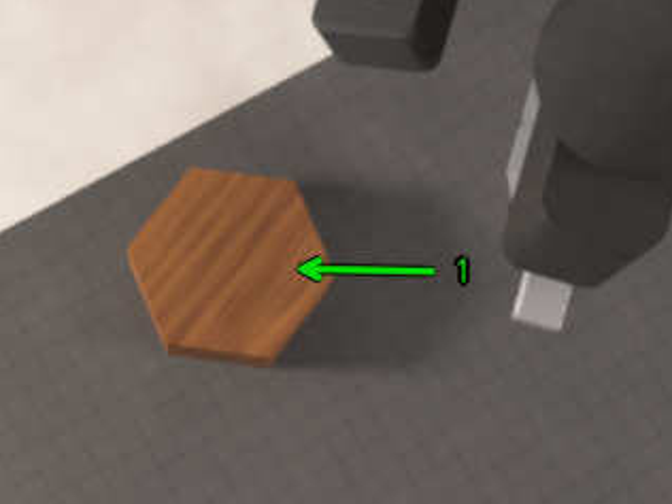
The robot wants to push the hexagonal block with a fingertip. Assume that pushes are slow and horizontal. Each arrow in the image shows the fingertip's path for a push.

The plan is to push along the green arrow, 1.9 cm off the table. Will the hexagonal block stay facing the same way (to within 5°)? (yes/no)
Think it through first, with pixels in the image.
The push goes from (431, 271) to (302, 268).
In the image, it goes mostly left.
The center of mass is at (229, 269).
The push's line passes through the center of mass.
Pushing left, through the center of mass, slides it with almost no turn.
Answer: yes
